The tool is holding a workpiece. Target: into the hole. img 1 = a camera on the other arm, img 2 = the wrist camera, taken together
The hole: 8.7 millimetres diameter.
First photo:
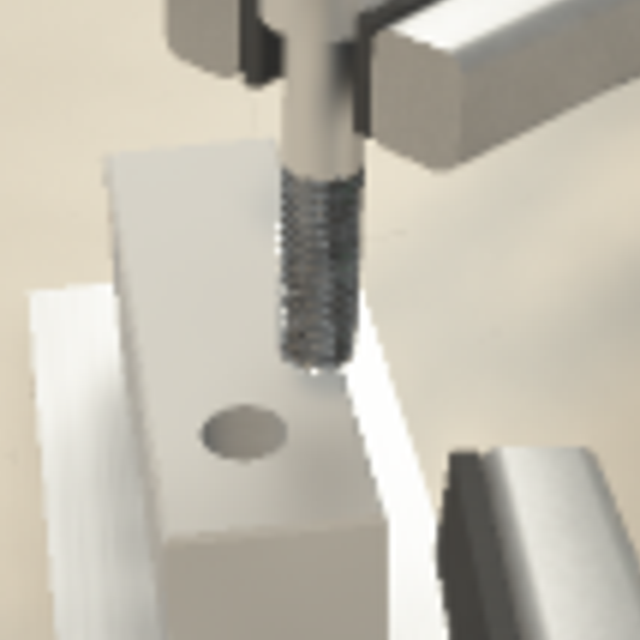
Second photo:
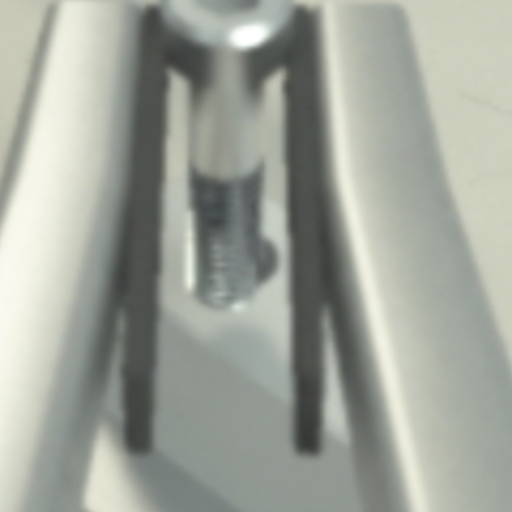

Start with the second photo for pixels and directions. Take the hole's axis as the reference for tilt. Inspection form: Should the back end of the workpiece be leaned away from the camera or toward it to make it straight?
The back end should be leaned 2° away from the camera.
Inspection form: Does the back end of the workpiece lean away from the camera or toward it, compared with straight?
The back end leans 2° toward the camera.
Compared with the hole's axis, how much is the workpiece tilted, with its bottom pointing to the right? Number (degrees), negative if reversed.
1
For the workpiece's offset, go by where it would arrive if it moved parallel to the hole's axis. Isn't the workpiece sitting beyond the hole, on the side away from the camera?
No
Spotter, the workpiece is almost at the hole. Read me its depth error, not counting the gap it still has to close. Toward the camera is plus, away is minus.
+9 mm
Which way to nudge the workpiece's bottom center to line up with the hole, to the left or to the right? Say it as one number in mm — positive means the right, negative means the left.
2
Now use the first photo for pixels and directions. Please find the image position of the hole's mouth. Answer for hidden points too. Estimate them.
[244, 432]
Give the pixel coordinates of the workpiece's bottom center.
[317, 350]
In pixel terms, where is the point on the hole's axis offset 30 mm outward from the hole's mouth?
[234, 173]
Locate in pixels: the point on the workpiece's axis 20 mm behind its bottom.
[322, 175]
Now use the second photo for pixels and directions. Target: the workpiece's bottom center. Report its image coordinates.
[224, 283]
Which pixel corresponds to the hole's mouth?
[242, 258]
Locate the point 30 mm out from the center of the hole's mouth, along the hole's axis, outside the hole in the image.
[249, 71]
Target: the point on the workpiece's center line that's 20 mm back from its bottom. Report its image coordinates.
[225, 161]
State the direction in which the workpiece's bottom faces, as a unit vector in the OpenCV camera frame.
[-0.01, 0.78, 0.63]
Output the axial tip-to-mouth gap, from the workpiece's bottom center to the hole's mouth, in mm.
6
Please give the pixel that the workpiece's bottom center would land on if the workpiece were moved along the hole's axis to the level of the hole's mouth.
[223, 319]
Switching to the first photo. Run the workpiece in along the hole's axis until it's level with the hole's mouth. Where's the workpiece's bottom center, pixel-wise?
[317, 400]
